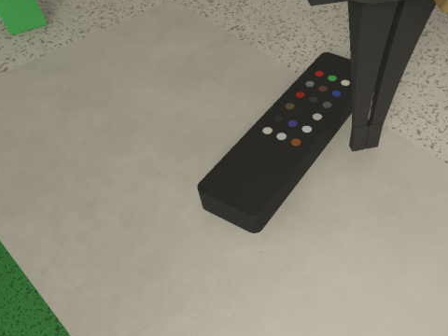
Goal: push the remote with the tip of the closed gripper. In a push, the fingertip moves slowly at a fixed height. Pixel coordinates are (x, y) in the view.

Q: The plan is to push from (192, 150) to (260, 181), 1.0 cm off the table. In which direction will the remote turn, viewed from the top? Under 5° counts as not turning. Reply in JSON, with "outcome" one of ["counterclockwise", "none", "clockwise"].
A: {"outcome": "counterclockwise"}
